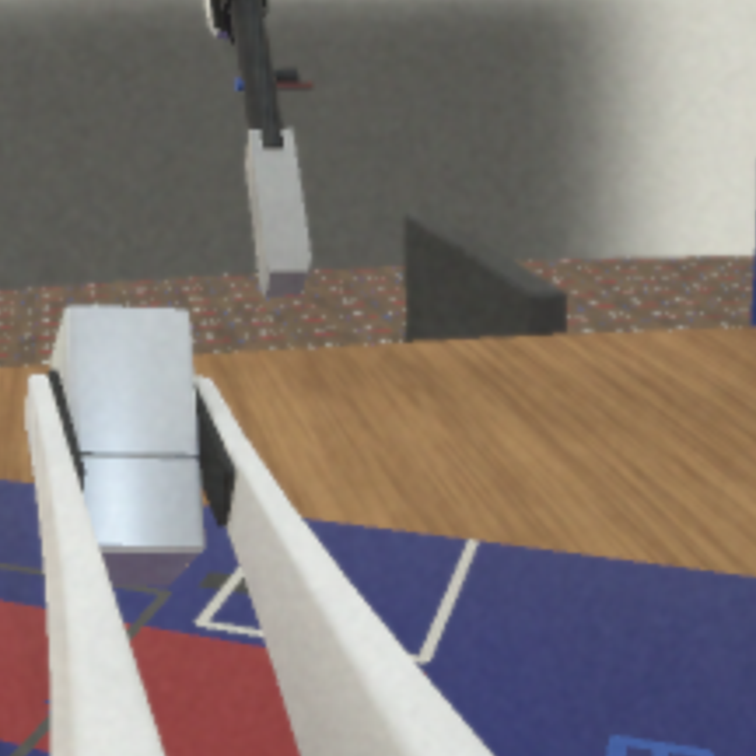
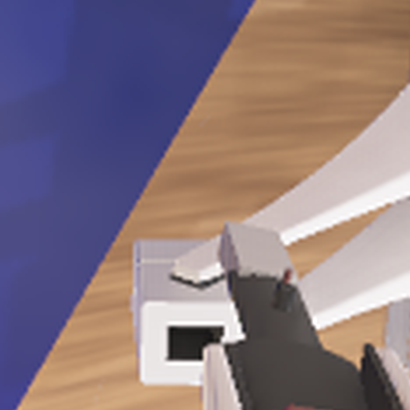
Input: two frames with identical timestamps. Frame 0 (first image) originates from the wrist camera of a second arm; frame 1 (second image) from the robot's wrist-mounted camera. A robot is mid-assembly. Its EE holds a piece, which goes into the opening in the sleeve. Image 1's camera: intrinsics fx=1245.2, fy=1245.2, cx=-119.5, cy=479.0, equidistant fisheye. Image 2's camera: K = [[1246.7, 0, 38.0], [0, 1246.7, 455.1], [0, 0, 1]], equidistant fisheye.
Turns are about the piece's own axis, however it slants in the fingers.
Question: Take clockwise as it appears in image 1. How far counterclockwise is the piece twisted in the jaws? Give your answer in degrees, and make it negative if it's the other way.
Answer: 10
